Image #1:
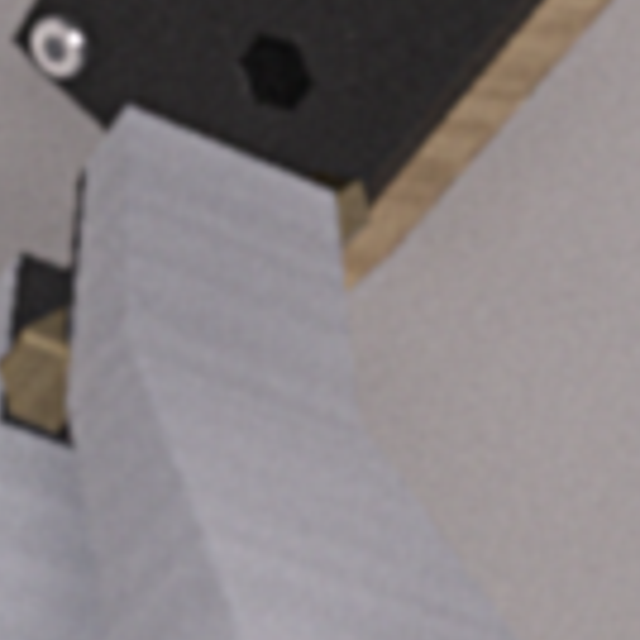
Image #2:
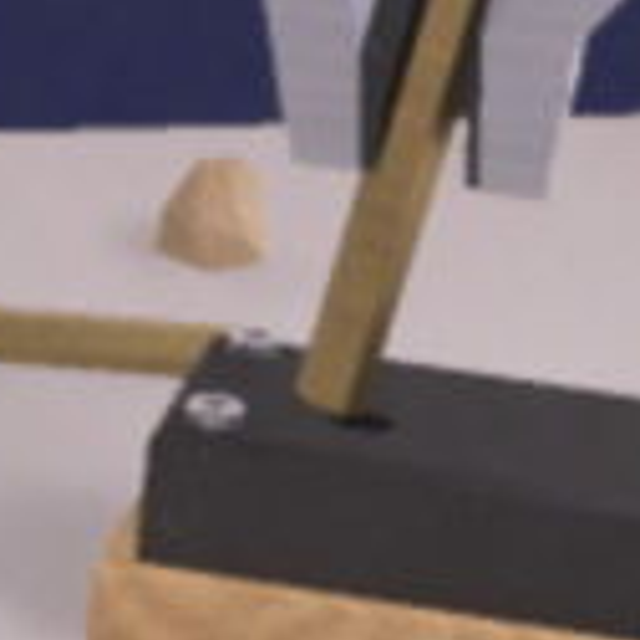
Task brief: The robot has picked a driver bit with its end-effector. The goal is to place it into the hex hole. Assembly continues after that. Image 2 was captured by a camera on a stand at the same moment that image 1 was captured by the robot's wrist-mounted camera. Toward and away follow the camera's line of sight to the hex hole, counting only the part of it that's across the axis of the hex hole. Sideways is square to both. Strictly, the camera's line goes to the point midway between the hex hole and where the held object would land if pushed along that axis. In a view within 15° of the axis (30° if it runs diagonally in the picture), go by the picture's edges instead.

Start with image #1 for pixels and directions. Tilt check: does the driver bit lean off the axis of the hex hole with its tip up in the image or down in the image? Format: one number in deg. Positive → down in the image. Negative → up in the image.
3

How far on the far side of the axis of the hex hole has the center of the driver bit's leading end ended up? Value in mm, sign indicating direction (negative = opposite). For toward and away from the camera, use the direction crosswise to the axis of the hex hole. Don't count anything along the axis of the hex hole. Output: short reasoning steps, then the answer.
Image #1: tip at (335, 207), hex hole at (274, 74)
Image #2: tip at (329, 403), hex hole at (360, 420)
Let g be the gap along the axis, d the offset away from image #1's camera, and s the offset downward in image #1
s ≈ 12.5 mm
In image #1 it looks 1.4 mm out along the axis: 0.59 g + 0.81 d - 0.05 s = 1.4
In image #2 it looks 1.2 mm out along the axis: 0.95 g + 0.1 d - 0.29 s = 1.2
Solving: g = 5.2 mm, d = -1.3 mm
Answer: -1.3

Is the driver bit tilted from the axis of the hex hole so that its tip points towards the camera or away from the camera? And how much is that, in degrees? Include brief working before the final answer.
If it were straight, the driver bit would be seen about 37° from end-on
It's seen about 28° from end-on
Its back end leans 37 - 28 = 9° towards the camera, so its tip points away from the camera
Answer: Away, 9°
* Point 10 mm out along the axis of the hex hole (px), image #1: (213, 111)
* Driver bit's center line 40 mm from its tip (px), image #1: (98, 347)
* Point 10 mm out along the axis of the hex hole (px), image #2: (373, 322)
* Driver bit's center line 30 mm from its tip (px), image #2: (422, 102)
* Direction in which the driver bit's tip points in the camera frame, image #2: [-0.26, 0.88, 0.39]
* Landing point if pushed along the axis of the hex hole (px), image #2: (322, 454)
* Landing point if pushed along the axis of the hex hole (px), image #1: (364, 186)
